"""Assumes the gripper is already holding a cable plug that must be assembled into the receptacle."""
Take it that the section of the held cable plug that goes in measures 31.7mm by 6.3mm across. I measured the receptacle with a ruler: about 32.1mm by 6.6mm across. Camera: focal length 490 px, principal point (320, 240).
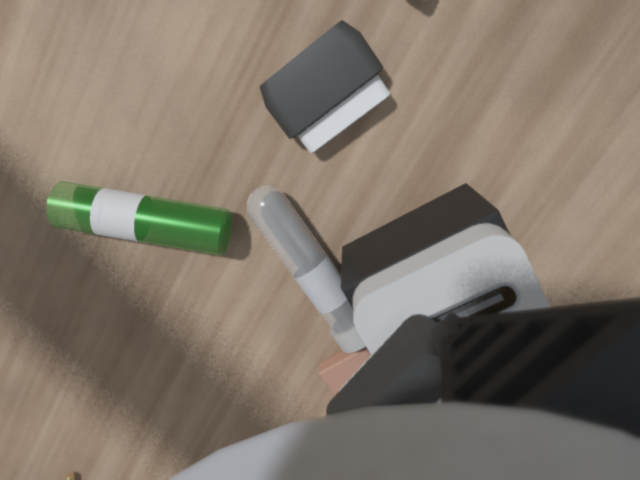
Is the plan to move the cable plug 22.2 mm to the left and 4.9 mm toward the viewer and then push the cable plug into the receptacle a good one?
No. That move goes the wrong way. Swing the cable plug's back end 3° to the left and 5° away from the viewer, pivoting on its leading end. Roll it 21° clockwise, as seen from its back end. Move the cable plug 22.2 mm to the right and 4.9 mm toward the viewer. Then slide it straight in.

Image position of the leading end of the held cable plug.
(381, 360)

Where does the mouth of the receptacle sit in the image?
(457, 318)

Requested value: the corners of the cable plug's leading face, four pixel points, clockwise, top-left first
(411, 310), (430, 325), (351, 408), (333, 395)

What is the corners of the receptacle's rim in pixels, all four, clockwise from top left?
(397, 334), (509, 281), (520, 302), (408, 353)

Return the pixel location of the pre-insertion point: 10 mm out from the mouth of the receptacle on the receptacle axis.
(466, 337)

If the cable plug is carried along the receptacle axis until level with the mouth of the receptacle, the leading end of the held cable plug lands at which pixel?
(380, 354)

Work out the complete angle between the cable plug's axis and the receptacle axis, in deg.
6°
